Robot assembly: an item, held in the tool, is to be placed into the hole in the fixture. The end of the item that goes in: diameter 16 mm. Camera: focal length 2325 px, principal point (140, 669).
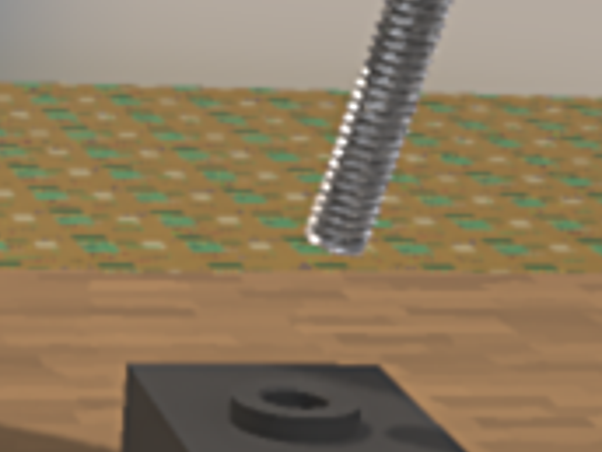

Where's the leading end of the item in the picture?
(334, 243)

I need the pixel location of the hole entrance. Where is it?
(296, 397)

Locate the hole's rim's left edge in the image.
(261, 394)

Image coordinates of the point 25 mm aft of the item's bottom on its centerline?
(367, 149)

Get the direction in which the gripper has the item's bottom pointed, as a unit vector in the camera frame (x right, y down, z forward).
[-0.27, 0.81, 0.52]

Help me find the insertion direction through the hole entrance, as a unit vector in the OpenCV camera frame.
[-0.07, 0.91, 0.40]

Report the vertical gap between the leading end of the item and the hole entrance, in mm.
37.4

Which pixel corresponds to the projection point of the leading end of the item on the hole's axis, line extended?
(310, 249)

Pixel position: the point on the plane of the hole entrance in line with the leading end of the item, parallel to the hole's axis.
(319, 388)

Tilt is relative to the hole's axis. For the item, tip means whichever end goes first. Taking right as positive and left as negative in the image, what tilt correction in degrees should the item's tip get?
13°

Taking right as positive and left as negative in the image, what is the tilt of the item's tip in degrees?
-13°

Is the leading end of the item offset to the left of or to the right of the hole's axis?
Right

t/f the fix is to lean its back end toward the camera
false

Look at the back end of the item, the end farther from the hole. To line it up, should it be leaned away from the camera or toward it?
Away

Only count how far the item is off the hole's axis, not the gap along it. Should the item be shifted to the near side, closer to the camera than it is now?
Yes

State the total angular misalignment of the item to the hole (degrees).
15
